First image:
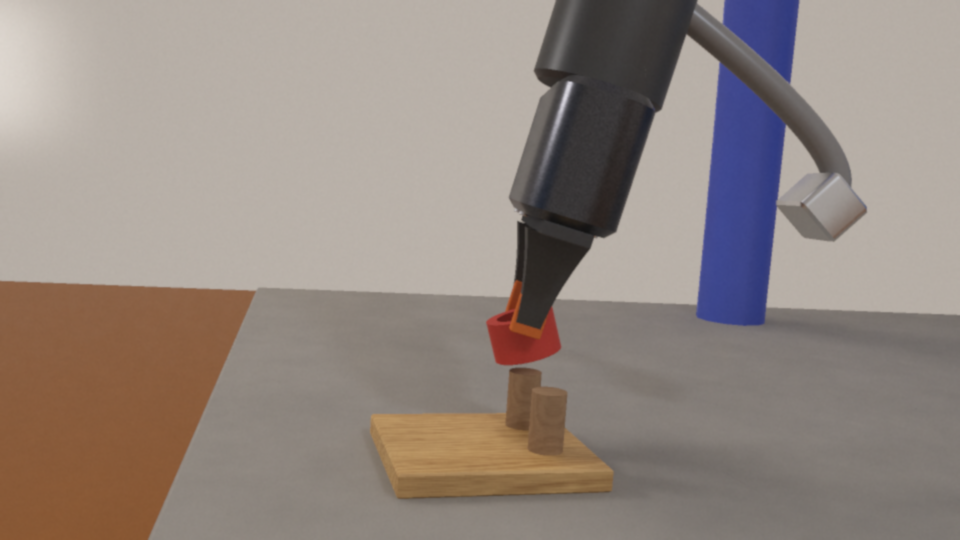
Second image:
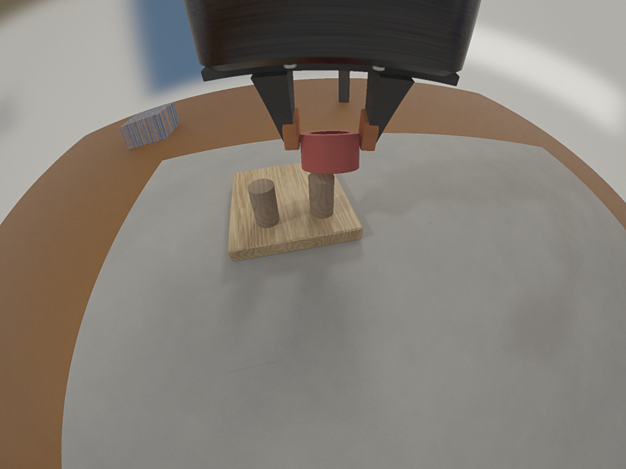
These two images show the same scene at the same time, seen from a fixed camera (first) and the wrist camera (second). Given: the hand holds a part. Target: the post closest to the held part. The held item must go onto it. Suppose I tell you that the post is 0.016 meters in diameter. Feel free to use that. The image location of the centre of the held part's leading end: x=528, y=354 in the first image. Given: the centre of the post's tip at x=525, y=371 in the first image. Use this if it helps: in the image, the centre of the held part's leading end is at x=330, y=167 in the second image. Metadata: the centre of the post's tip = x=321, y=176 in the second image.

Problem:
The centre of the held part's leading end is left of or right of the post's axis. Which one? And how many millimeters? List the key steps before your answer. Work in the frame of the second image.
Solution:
Lower end at x=330, y=167, post at x=321, y=176
Gap along the axis ≈ 7.4 mm
Pushed straight on, it lands at x=330, y=177
Its miss has a component of 9.0 px right
Scale that way ≈ 1.66 px/mm
Offset = 9.0 / 1.66 = 5.4 mm
Answer: right, 5.4 mm

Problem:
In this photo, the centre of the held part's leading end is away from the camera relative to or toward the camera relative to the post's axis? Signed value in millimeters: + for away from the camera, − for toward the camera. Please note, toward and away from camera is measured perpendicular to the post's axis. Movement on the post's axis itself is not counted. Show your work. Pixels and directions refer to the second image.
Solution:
The second image: lower end at x=330, y=167, post at x=321, y=176
The first image: lower end at x=528, y=354, post at x=525, y=371
Let g be the gap along the axis, d the offset away from the second image's camera, and s the offset to the right in the second image
s ≈ 5.4 mm
In the second image it looks 5.6 mm out along the axis: 0.85 g + 0.53 d - 0.01 s = 5.6
In the first image it looks 0.8 mm across the axis (right is positive): -1.0 d - 0.07 s = 0.8
Solving: g = 7.4 mm, d = -1.2 mm
Answer: -1.2

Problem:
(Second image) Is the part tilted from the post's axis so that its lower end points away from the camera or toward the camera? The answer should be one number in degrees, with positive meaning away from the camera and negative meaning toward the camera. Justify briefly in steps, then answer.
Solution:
If it were straight, the part would be seen about 60° from end-on
It's seen about 77° from end-on
Its upper end leans 77 - 60 = 17° away from the camera, so its lower end points toward the camera
Answer: -17
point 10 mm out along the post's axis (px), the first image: x=527, y=351
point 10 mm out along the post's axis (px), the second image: x=321, y=162
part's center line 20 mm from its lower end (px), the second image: x=329, y=133
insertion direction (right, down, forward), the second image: [0.03, 0.70, 0.72]
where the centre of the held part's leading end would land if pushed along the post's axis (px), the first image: x=527, y=368
